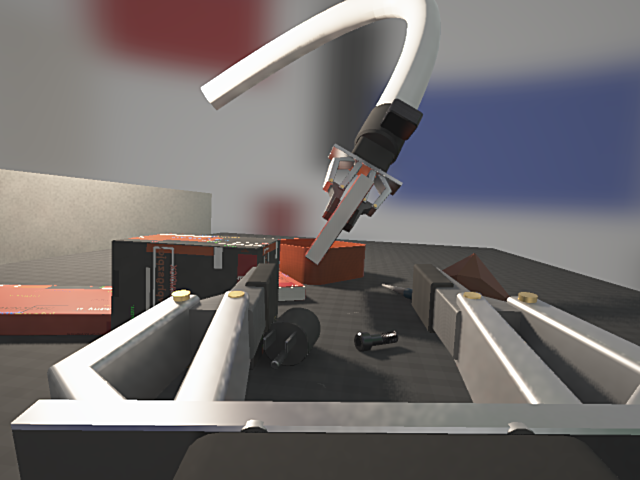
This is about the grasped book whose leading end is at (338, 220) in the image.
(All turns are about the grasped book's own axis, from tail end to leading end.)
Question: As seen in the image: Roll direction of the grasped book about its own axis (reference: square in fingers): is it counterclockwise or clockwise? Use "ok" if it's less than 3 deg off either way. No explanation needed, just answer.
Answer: Clockwise
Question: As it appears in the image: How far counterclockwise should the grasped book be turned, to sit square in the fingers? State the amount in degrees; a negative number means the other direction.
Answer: 4
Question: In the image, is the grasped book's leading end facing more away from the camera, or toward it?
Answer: Toward
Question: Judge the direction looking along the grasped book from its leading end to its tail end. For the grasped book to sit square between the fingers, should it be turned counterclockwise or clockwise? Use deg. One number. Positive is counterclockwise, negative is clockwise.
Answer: 4
